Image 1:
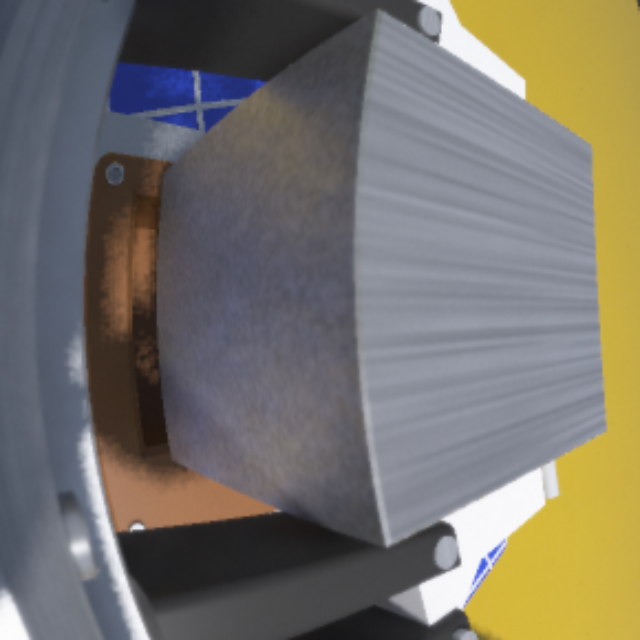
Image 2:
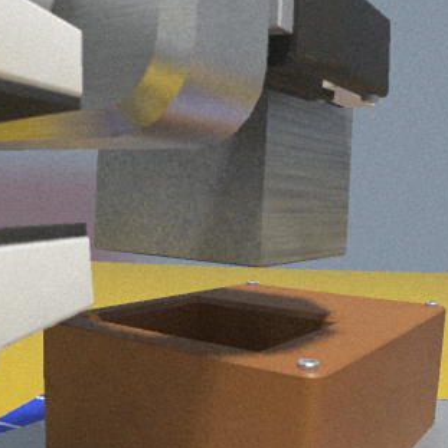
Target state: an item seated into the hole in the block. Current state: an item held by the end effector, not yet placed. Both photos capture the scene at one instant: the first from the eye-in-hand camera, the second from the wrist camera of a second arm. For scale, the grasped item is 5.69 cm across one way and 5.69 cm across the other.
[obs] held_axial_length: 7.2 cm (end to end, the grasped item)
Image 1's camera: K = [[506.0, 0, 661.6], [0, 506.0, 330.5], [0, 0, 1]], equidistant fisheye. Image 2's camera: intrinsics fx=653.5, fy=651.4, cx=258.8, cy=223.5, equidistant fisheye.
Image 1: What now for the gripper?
It's lined up and straight, so push it straight in.
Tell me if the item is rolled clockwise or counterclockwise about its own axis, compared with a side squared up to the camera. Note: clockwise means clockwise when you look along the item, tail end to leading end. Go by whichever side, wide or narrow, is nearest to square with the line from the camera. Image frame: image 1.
Clockwise
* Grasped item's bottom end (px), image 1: (266, 312)
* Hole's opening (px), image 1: (233, 316)
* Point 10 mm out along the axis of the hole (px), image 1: (248, 313)
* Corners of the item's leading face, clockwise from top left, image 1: (163, 173), (355, 206), (364, 417), (171, 459)
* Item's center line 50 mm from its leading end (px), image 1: (405, 290)
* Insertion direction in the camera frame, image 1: [-0.96, 0.05, 0.29]
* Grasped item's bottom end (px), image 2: (225, 252)
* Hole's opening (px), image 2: (221, 318)
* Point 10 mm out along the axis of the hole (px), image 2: (222, 286)
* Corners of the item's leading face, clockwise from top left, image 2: (93, 248), (201, 241), (345, 255), (259, 268)
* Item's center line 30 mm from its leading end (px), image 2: (229, 155)
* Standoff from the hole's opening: 21 mm
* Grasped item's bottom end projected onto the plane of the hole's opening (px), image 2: (222, 318)
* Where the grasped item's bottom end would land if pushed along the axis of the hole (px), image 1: (232, 318)
